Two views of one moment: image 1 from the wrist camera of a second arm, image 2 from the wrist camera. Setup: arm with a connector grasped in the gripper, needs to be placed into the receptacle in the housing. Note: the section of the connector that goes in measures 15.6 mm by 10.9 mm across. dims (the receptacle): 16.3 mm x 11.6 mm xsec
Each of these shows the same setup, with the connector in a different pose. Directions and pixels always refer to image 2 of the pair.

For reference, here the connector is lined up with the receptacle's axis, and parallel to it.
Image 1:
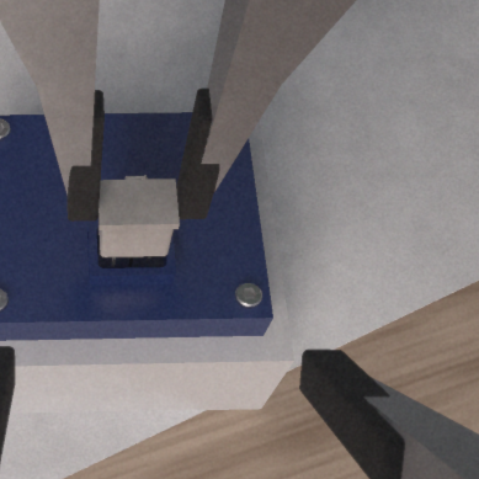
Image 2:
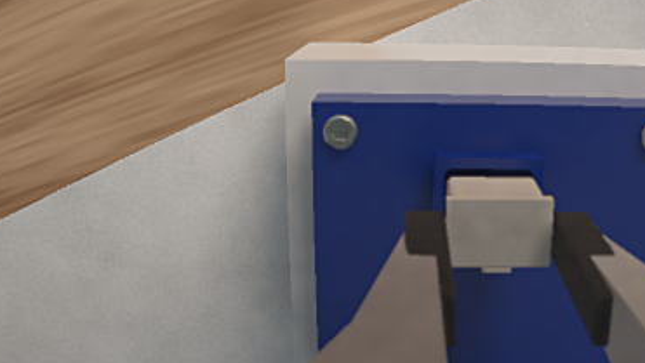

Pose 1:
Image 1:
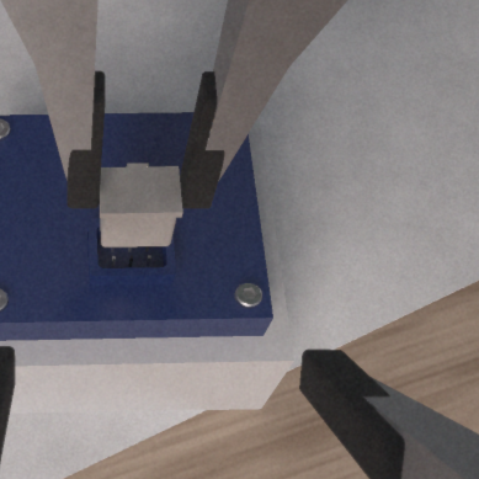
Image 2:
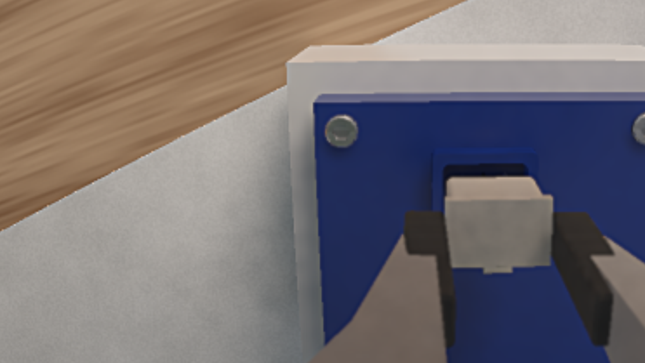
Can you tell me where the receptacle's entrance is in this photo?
(485, 193)

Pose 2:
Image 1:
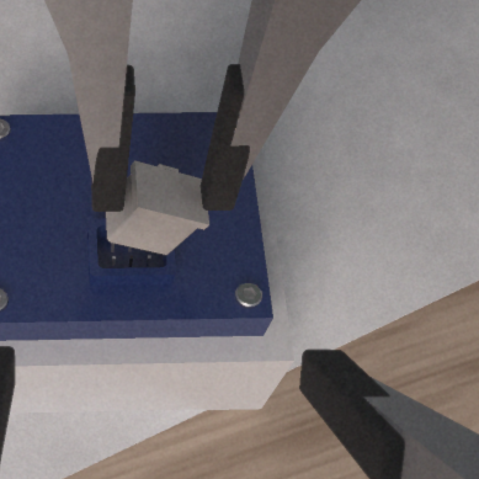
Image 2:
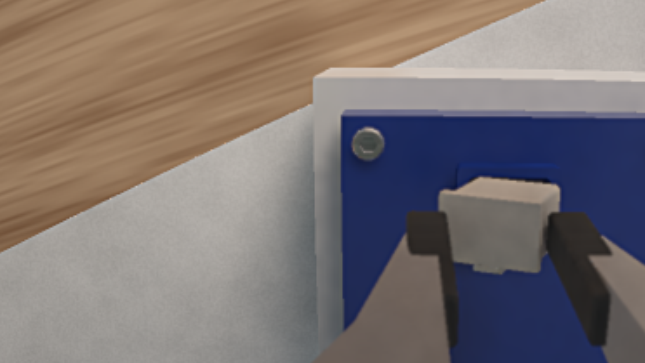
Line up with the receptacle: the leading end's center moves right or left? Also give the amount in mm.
right, 0.2 mm
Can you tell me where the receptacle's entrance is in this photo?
(509, 206)

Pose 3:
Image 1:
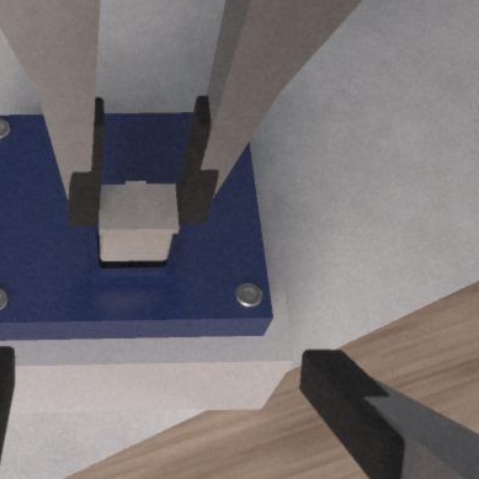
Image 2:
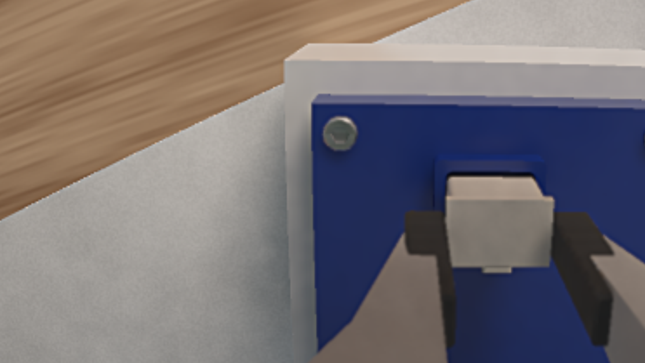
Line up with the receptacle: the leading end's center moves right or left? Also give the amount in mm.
right, 0.1 mm
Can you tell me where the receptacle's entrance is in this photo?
(489, 202)

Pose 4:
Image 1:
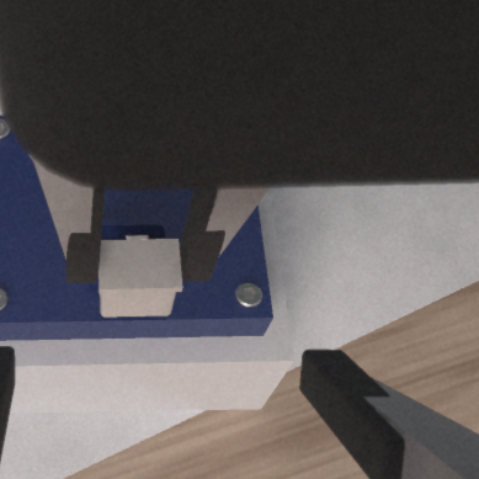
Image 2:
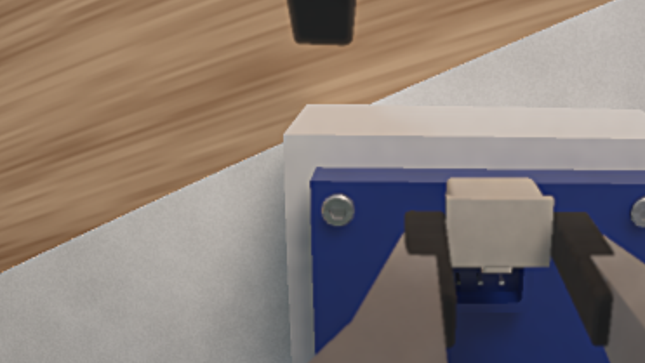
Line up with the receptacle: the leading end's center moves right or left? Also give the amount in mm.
left, 4.7 mm
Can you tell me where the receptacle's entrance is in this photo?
(481, 275)

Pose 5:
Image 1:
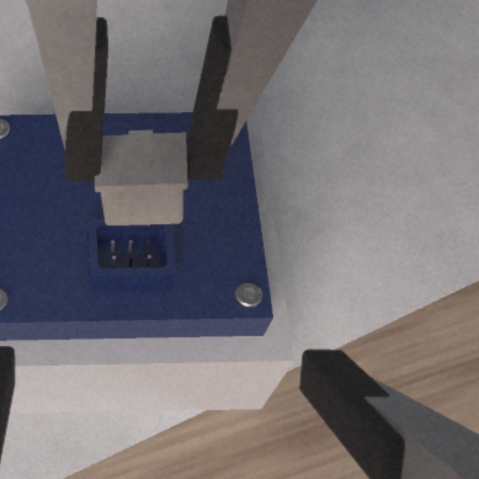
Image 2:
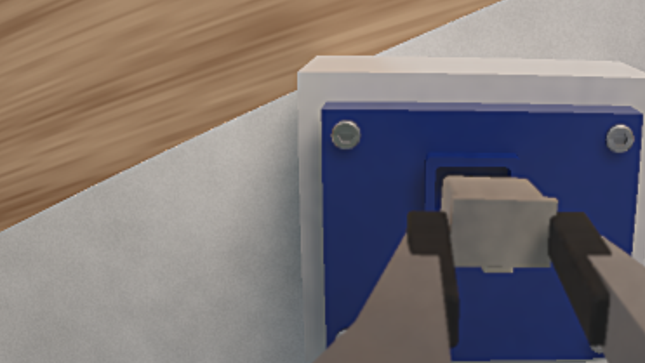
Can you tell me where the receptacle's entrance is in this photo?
(472, 193)
